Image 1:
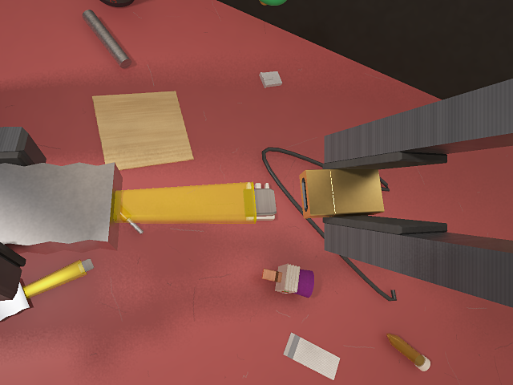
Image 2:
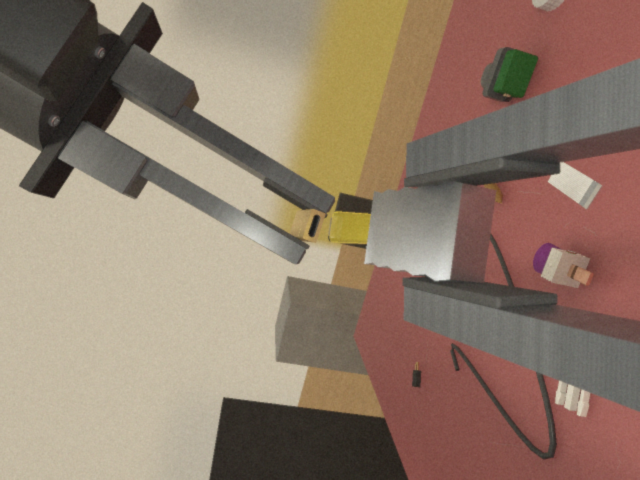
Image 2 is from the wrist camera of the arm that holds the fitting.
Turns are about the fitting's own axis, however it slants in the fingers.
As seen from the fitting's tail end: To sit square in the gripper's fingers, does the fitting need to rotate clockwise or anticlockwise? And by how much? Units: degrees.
Anticlockwise, 7 degrees
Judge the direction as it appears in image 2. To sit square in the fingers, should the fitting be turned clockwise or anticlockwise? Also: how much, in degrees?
Anticlockwise, 7 degrees
